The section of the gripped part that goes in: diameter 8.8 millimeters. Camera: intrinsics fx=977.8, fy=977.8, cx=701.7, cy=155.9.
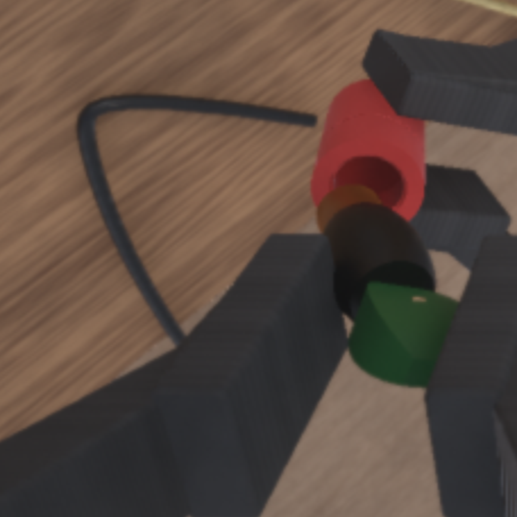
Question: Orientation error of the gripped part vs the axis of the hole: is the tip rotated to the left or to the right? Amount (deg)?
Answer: 15° left
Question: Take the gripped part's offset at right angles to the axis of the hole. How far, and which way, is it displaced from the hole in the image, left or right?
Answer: 2.1 mm left
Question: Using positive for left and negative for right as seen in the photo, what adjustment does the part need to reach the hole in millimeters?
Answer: -2.1 mm
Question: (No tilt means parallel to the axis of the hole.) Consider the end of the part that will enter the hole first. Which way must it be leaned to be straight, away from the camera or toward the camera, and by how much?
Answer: Toward the camera, 5°
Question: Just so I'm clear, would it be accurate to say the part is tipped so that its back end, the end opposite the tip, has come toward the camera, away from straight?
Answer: Yes
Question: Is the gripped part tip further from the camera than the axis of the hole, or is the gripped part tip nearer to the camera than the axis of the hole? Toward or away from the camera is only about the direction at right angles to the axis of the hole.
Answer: further
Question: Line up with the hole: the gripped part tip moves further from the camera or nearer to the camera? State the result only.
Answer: nearer
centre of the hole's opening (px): (368, 188)
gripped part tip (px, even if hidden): (348, 212)
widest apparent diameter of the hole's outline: 70 px
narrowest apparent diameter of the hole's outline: 59 px
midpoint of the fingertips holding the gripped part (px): (414, 291)
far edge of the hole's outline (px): (364, 217)
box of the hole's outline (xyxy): [332, 158, 403, 217]
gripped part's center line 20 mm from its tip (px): (384, 279)
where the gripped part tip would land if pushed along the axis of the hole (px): (350, 200)
